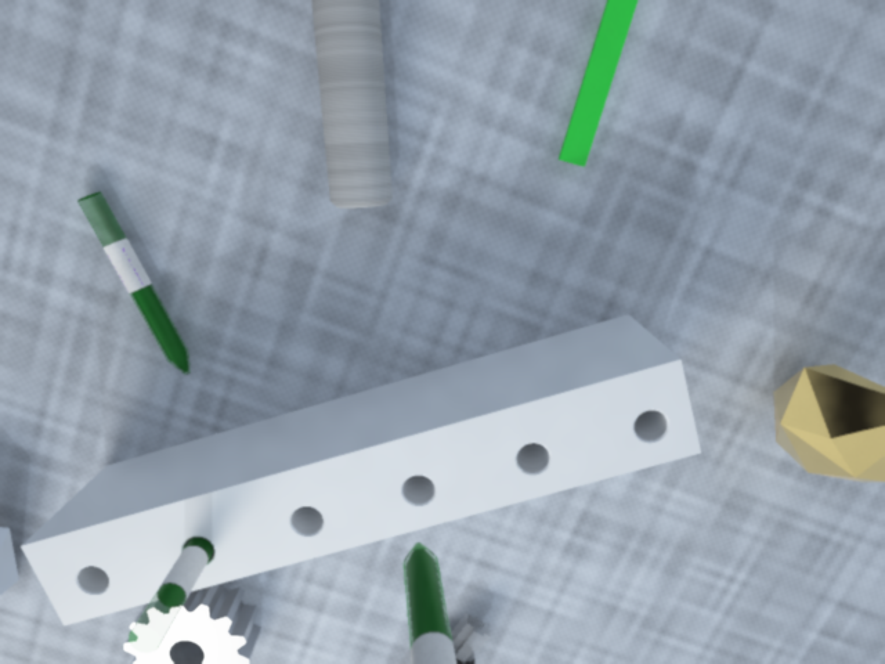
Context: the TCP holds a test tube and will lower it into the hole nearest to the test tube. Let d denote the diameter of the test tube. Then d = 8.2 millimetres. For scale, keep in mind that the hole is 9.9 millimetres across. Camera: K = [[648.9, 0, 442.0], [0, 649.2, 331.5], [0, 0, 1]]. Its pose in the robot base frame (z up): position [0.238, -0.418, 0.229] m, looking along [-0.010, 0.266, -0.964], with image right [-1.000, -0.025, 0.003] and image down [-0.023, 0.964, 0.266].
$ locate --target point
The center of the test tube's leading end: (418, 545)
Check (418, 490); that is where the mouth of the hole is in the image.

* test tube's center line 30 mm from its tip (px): (429, 634)
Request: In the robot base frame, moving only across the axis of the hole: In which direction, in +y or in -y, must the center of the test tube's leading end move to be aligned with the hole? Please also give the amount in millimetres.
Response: +y, 7.1 mm
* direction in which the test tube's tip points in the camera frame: [-0.11, -0.26, 0.96]
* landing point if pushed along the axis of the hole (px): (422, 469)
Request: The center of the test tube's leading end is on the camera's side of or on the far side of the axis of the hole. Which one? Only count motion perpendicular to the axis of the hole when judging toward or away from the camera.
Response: camera's side
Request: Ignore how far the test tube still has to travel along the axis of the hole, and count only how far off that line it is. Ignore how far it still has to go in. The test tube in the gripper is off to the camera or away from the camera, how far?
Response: To the camera, 7.1 mm.
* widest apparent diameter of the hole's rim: 33 px
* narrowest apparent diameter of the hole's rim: 29 px
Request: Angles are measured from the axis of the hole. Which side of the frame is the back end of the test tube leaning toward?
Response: Right
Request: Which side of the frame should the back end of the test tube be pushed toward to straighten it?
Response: Left
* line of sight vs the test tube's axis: 33.6°
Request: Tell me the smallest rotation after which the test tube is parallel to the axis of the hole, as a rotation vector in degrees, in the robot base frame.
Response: [0, 6, 0]
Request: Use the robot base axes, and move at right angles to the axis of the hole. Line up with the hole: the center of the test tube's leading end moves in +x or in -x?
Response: +x
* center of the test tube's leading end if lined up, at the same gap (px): (413, 571)
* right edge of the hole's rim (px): (434, 491)
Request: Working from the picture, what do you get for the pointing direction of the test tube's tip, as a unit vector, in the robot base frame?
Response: [0.11, 0.01, -0.99]
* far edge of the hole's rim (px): (417, 504)
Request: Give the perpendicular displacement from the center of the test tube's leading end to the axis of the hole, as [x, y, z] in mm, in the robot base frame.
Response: [1.1, 7.1, 0.0]
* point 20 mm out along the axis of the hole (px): (416, 527)
